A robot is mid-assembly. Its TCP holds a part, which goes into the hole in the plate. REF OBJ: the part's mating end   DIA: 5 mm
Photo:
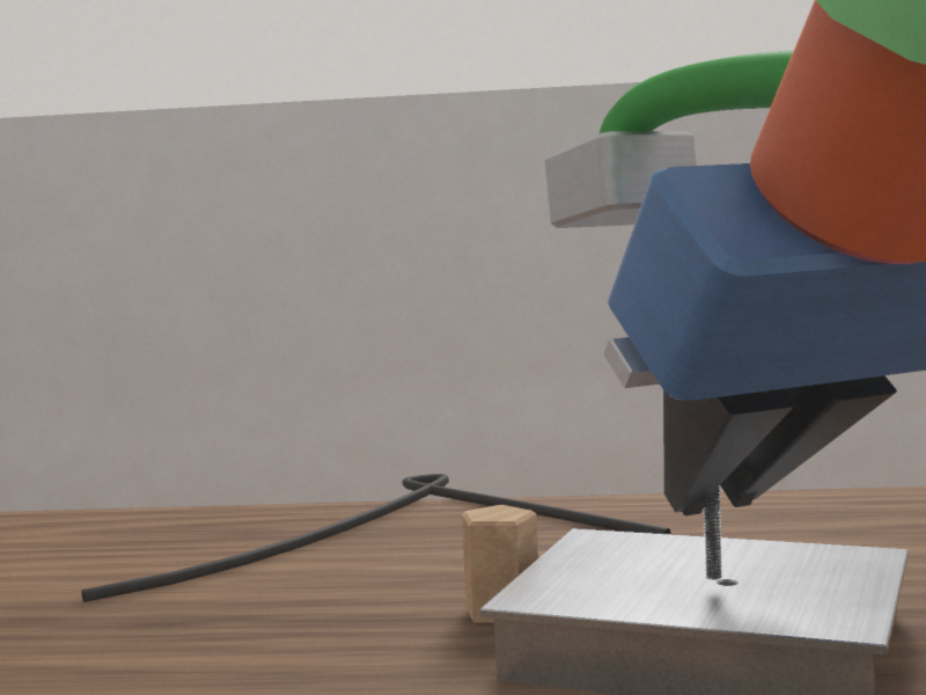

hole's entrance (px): [727, 582]
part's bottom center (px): [713, 577]
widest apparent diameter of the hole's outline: 19 px
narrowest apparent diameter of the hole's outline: 6 px
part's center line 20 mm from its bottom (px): [711, 509]
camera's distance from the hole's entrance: 38.5 cm
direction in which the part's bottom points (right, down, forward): [0.05, 0.99, 0.12]
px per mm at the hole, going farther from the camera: 1.1
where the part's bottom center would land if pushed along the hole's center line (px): [714, 591]

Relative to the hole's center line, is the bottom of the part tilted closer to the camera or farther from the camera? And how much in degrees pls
0°

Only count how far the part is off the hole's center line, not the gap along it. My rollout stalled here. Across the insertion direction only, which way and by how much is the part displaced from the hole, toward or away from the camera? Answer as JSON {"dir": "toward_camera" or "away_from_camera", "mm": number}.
{"dir": "toward_camera", "mm": 8.3}
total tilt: 0°
